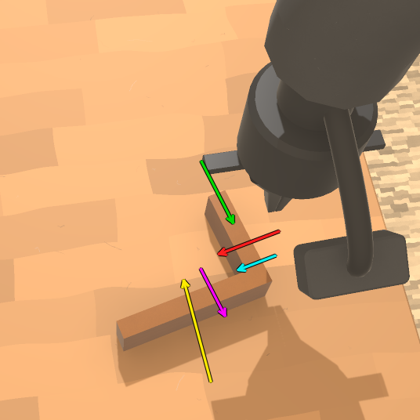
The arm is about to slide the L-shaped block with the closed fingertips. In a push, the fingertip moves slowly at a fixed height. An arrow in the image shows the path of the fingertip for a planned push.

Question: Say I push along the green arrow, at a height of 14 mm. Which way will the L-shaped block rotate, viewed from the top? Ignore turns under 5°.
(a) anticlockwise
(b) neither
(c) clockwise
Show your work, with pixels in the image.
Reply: The push goes from [201, 161] to [232, 222].
In the image, it goes mostly down.
The center of mass is at [208, 282].
The push's line passes right of the center of mass.
Pushing down, right of the center of mass, turns it clockwise.
Answer: c
